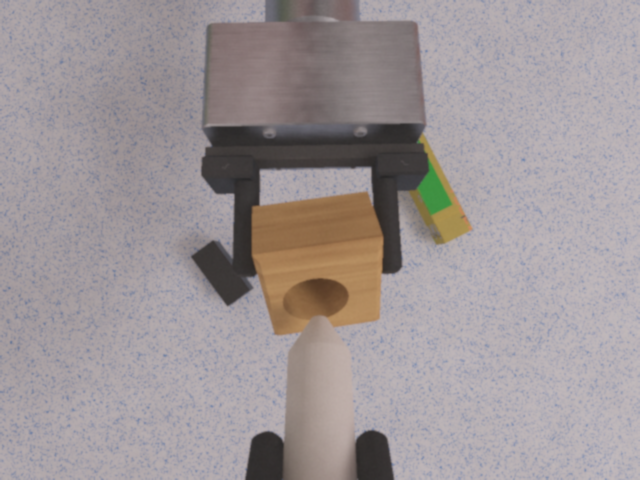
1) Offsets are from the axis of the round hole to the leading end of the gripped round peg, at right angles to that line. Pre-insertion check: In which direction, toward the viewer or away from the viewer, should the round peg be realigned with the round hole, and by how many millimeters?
Away from the viewer, 2 mm
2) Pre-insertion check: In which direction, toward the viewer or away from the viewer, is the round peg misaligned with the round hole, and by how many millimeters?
Toward the viewer, 2 mm
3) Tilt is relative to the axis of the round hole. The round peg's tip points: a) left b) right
b
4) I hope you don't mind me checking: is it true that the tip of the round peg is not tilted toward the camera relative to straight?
No
